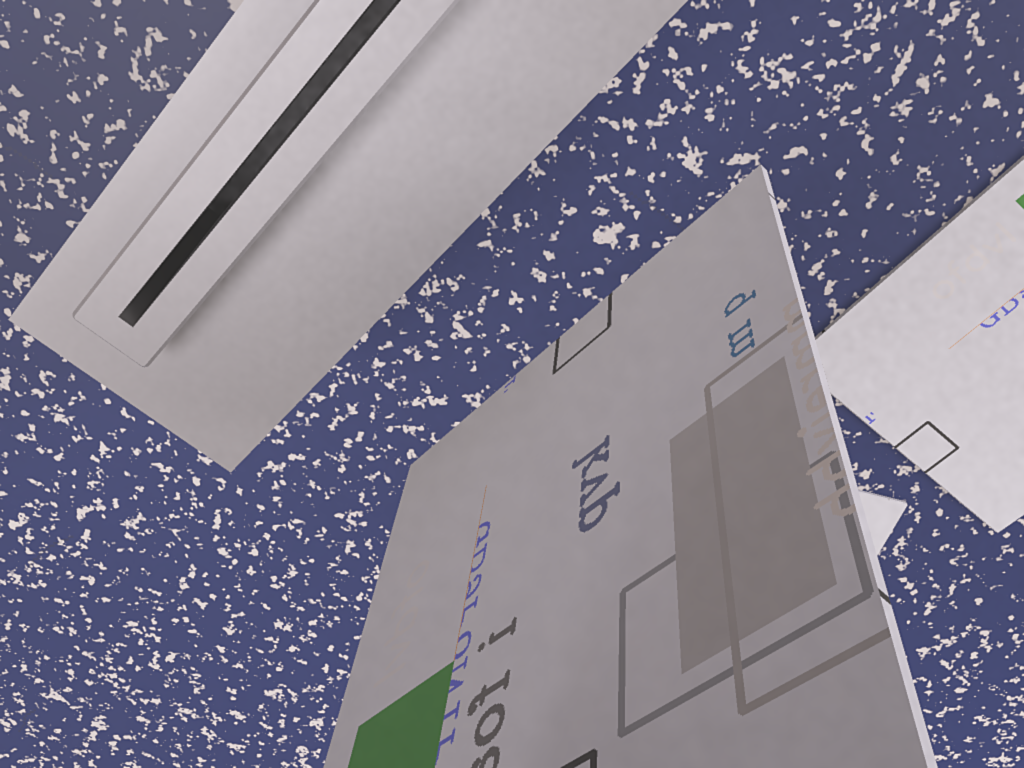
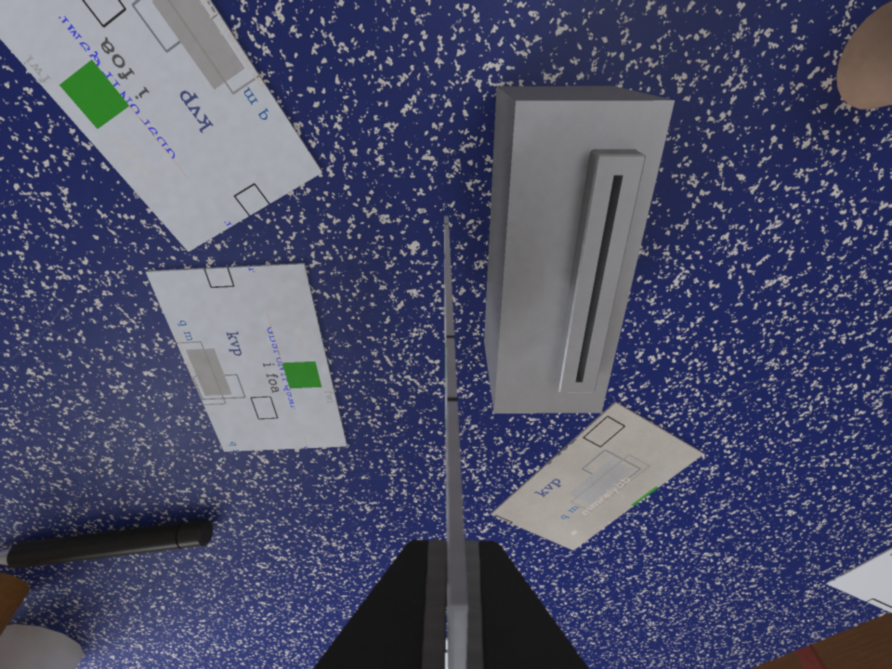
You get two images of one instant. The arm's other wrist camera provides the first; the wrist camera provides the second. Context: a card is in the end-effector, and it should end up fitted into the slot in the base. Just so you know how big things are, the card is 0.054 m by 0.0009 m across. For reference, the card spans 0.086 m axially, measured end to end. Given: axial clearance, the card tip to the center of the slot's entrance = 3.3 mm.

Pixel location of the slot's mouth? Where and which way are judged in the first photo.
(264, 150)
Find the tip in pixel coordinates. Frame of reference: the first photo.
(568, 333)
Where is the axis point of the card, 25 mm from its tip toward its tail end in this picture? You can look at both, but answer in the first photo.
(553, 480)
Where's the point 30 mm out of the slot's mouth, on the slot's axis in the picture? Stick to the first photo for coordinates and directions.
(167, 272)
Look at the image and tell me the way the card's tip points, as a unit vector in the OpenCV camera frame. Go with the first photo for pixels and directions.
[0.10, -0.56, 0.82]
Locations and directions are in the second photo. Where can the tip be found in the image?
(446, 326)
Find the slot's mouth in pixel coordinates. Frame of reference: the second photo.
(596, 292)
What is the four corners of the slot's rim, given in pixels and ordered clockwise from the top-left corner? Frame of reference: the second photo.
(613, 177), (622, 177), (582, 381), (575, 381)
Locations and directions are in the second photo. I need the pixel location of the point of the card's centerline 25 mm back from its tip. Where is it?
(447, 384)
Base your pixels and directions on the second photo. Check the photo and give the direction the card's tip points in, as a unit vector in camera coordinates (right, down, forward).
[-0.01, -0.46, 0.89]
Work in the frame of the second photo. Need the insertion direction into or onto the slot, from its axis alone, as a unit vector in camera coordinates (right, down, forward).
[-0.01, -0.53, 0.85]
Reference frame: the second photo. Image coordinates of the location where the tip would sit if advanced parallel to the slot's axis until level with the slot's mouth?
(446, 320)
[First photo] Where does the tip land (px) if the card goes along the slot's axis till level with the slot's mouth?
(568, 320)
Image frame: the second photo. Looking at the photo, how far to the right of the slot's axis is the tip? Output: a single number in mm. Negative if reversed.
-36.8
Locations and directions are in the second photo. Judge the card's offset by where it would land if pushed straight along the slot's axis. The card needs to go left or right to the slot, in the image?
Right
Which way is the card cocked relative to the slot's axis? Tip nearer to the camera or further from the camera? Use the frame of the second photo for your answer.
Further
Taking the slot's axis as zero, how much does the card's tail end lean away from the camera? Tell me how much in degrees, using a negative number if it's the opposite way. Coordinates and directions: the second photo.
-4
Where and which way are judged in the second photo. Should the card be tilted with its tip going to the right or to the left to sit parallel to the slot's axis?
Right
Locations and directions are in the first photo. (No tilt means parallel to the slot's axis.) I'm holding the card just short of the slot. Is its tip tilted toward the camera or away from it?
Toward the camera.
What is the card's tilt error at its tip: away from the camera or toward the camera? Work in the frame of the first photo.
The tip is off by 4° toward the camera.
